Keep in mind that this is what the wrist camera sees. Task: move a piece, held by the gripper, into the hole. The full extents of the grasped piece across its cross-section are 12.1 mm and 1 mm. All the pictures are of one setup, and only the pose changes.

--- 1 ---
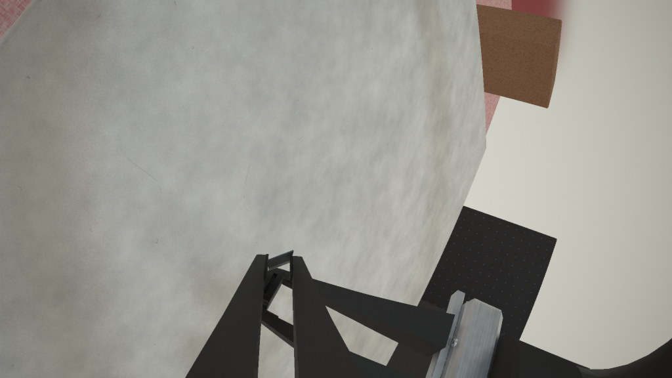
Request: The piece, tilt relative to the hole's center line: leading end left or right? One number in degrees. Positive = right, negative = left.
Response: +2
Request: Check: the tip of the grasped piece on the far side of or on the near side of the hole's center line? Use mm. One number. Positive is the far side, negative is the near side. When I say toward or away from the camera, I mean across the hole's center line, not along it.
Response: +9
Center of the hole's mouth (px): (270, 283)

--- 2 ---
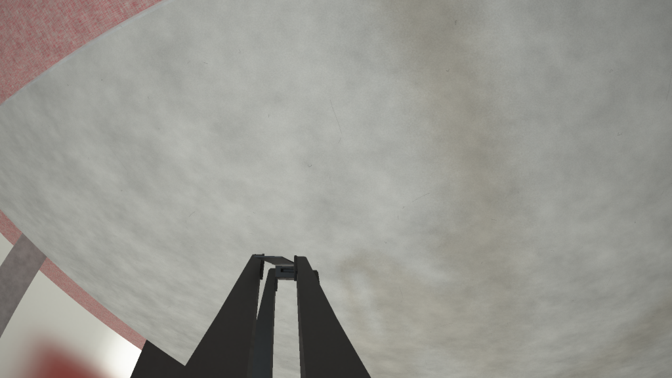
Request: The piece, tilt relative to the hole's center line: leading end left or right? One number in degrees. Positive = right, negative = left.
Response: +8
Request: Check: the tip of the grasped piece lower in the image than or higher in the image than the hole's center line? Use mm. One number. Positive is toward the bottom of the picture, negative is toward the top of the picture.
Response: 0
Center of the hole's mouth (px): (291, 270)

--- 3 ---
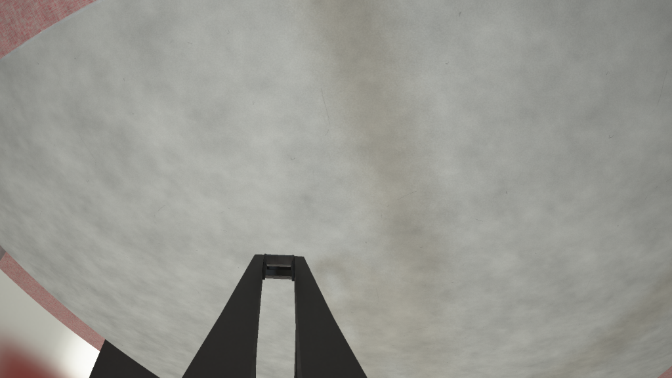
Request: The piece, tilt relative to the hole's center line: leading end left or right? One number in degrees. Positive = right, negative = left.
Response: 0
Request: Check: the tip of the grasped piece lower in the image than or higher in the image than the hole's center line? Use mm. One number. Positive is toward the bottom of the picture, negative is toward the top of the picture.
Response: 0
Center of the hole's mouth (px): (278, 267)

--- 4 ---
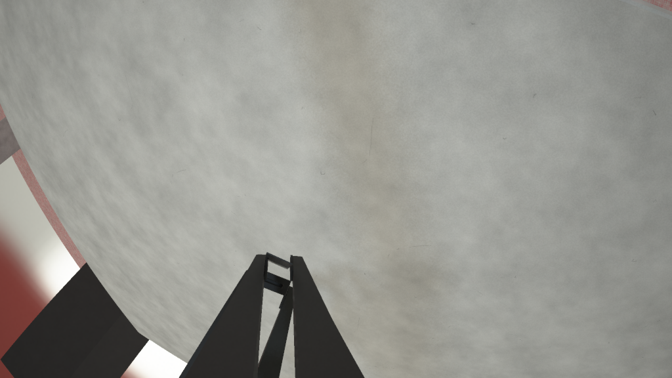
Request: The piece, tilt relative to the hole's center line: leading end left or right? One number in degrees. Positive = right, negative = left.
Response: +1
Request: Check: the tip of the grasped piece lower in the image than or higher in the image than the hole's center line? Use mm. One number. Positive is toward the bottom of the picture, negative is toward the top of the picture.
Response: -9
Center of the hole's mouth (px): (271, 281)

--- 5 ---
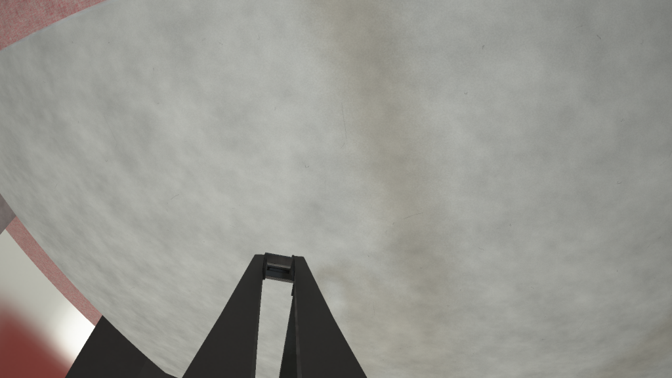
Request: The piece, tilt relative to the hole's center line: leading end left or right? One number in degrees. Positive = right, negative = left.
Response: 0
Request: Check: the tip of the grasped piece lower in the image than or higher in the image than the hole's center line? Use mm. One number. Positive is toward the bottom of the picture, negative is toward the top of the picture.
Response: 0
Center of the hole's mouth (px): (278, 270)

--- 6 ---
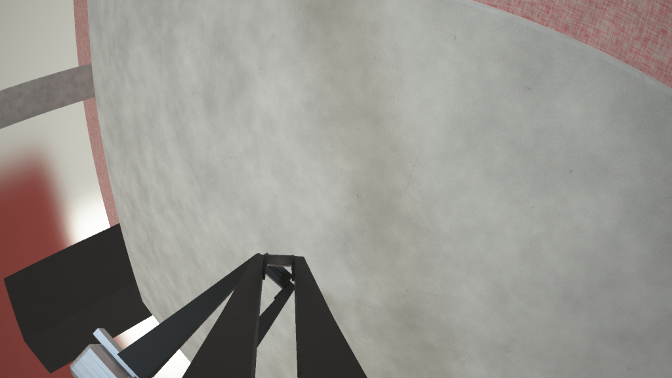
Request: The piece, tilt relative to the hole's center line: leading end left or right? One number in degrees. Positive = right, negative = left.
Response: 0
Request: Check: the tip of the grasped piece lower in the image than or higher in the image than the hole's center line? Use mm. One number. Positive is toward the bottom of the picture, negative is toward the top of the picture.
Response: 0
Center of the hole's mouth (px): (274, 269)

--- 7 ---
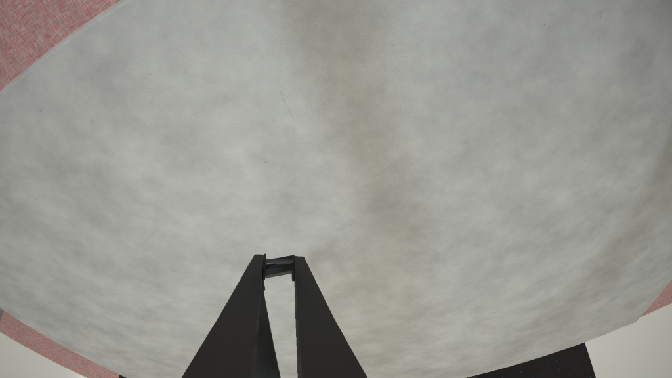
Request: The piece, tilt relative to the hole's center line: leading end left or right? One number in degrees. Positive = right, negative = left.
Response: -1
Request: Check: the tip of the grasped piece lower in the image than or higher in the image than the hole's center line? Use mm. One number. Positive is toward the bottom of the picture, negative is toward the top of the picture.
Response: +2
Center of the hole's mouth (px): (277, 265)

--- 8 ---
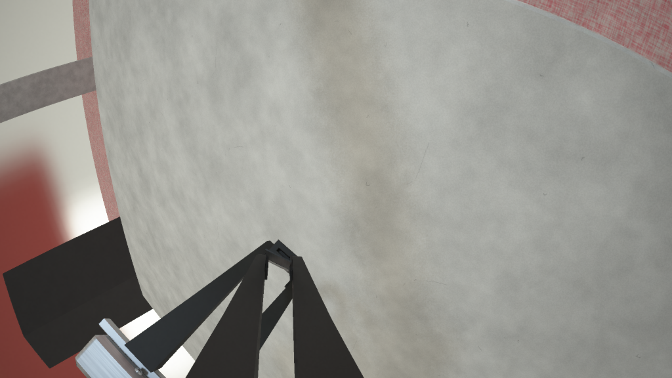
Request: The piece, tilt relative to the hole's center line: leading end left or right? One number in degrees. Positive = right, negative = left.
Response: 0
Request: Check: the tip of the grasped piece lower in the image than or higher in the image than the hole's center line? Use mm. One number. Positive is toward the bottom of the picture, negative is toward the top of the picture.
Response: +6
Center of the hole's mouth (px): (286, 256)
